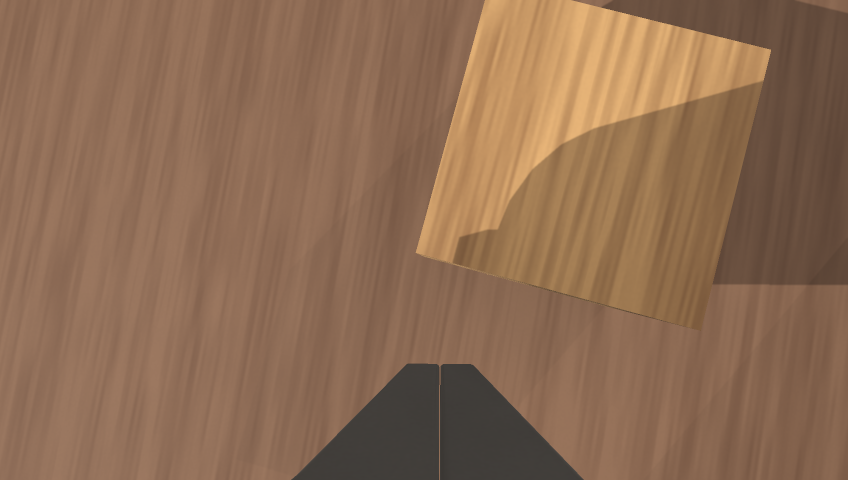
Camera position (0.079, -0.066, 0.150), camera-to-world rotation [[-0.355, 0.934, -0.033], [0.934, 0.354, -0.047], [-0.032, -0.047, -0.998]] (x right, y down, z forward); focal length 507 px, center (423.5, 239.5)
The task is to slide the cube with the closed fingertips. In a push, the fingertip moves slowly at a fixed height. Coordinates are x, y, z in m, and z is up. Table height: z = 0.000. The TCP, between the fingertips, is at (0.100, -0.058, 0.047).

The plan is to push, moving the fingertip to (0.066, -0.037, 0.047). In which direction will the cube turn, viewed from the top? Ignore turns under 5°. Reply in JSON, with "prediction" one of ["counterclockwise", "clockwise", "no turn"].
{"prediction": "counterclockwise"}

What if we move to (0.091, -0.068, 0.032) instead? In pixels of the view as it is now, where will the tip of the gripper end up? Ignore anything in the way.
(413, 310)

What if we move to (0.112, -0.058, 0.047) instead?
(420, 432)

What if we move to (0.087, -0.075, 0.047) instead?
(384, 284)
